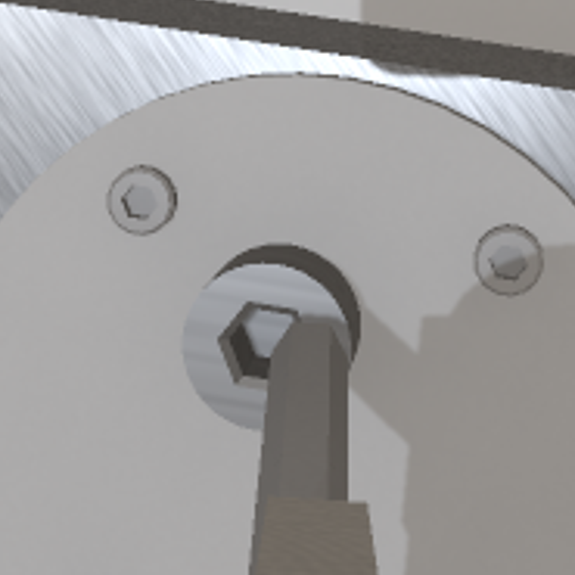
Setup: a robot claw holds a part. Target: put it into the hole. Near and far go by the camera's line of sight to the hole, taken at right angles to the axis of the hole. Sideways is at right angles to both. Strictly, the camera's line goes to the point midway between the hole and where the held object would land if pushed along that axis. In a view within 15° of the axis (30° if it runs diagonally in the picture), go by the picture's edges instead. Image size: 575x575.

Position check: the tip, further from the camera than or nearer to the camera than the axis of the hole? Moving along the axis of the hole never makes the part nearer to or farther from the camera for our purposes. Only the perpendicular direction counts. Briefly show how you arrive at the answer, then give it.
Tip at (309, 352), hole at (266, 347)
Gap along the axis ≈ 2.8 mm
Pushed straight in, it lands at (313, 344)
Its miss has a component of 26.3 px nearer to the camera
Scale that way ≈ 11.16 px/mm
Offset = 26.3 / 11.16 = 2.4 mm
Answer: nearer

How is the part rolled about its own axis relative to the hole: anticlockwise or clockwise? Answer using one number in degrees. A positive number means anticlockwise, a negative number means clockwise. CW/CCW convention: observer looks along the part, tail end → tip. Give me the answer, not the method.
4

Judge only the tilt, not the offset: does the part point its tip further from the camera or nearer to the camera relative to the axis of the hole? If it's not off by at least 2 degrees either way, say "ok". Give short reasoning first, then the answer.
Tip at (309, 352)
20 mm back along its center line: (304, 454)
If it were straight, that would be at (275, 421)
The difference has a component of 15.6 px further from the camera
At about 13.02 px/mm, that's 15.6 / 13.02 = 1.2 mm
Its tail end leans asin(1.2 / 20) = 3° that way, so its tip points nearer to the camera
Answer: nearer

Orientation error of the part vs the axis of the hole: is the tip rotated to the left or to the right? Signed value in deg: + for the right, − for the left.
-9

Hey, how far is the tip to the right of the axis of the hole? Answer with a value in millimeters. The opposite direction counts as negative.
3.5

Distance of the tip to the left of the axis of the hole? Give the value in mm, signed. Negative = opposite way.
-3.5

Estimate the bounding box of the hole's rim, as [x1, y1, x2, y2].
[228, 311, 303, 384]

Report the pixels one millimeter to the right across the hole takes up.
11.5

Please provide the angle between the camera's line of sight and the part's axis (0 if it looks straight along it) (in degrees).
22

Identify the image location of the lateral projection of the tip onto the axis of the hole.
(261, 356)
